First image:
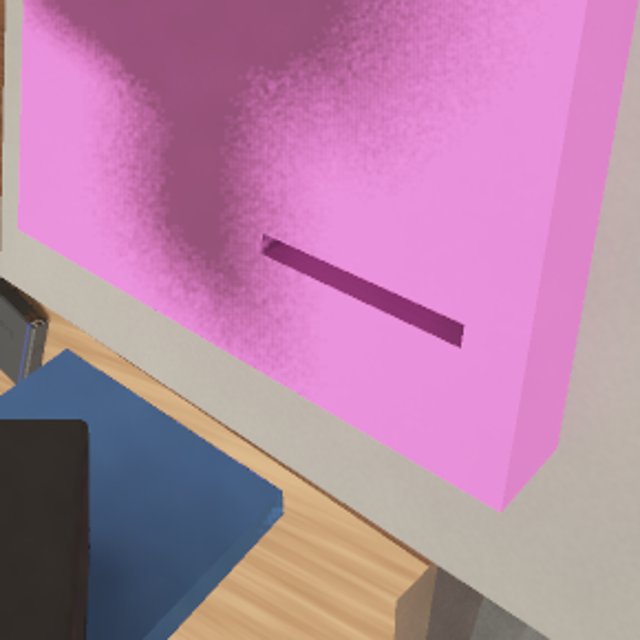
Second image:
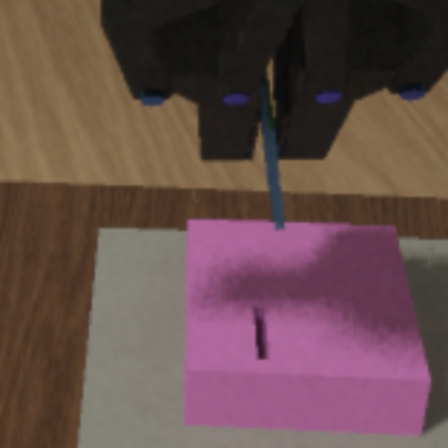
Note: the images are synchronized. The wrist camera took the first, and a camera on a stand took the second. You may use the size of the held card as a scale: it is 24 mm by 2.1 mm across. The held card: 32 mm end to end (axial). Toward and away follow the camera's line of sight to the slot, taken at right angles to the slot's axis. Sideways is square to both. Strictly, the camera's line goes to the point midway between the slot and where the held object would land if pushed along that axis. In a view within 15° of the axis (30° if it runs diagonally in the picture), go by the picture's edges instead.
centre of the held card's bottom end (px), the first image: (165, 420)
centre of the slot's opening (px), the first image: (353, 286)
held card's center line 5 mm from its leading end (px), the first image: (120, 458)
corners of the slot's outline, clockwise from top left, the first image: (262, 233), (464, 324), (460, 348), (260, 253)
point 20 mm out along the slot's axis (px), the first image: (234, 357)
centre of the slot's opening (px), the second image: (261, 332)
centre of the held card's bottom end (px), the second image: (276, 206)
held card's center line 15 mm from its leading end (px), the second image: (268, 140)
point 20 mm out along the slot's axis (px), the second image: (269, 250)
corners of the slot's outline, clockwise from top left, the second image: (253, 306), (265, 306), (269, 359), (257, 359)
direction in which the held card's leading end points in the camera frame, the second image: [0.21, 0.80, 0.56]
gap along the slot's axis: 31 mm
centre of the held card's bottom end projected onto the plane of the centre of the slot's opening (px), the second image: (262, 336)
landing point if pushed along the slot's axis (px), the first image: (370, 292)
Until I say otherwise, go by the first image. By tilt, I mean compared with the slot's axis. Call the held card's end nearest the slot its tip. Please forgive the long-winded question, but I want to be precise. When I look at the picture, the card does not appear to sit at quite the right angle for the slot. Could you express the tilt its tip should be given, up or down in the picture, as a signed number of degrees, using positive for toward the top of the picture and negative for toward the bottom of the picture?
-7°
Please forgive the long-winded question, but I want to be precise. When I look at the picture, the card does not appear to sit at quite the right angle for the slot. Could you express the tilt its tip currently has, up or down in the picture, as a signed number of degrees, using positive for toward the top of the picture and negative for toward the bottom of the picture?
+7°
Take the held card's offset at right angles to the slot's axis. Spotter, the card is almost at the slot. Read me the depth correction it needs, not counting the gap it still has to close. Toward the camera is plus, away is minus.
-1 mm
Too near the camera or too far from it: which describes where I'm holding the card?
Too near the camera.
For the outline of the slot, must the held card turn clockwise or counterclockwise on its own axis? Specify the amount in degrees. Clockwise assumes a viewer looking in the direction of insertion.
2 degrees clockwise
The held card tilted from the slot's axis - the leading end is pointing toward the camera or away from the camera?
toward
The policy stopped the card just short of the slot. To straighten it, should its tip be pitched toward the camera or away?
Its tip should be pitched away from the camera.
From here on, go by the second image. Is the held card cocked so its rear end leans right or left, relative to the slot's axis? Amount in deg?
11 degrees left
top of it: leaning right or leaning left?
left
